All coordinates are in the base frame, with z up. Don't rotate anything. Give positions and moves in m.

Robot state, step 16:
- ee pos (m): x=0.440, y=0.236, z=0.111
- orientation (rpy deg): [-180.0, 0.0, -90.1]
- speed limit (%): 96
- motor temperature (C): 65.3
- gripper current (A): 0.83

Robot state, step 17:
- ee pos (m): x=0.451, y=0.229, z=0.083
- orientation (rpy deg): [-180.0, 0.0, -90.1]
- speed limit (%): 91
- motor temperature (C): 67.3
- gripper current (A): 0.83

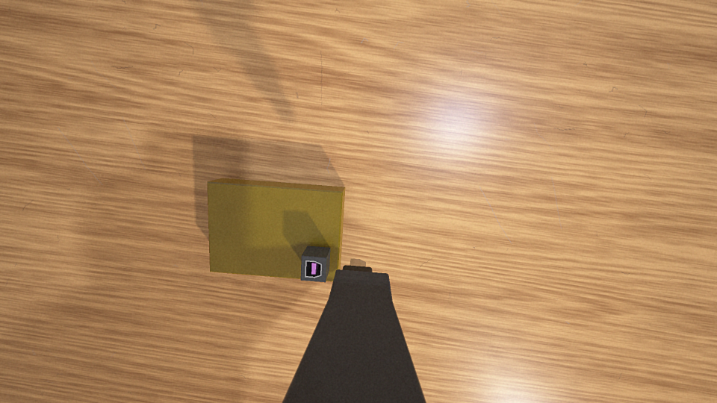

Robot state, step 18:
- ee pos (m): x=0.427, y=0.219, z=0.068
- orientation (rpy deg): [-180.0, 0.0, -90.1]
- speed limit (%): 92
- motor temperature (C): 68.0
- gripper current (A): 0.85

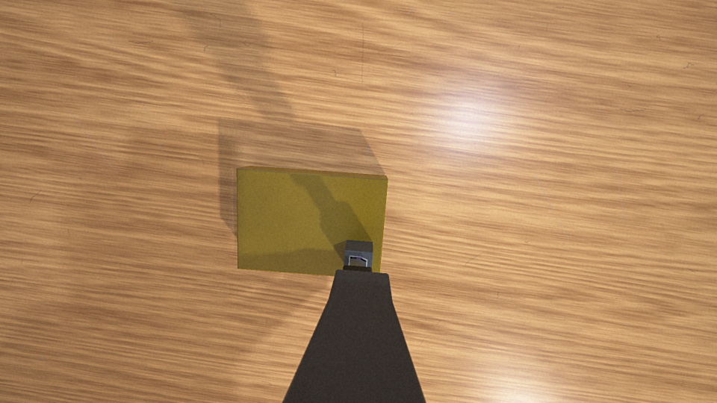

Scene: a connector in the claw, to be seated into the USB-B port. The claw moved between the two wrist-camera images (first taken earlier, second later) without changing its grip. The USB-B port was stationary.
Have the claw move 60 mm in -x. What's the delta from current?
x=-0.060, y=0.000, z=0.000

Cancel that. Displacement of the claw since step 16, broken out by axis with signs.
x=-0.013, y=-0.017, z=-0.043

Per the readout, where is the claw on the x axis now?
0.427 m

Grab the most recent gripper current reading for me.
0.85 A
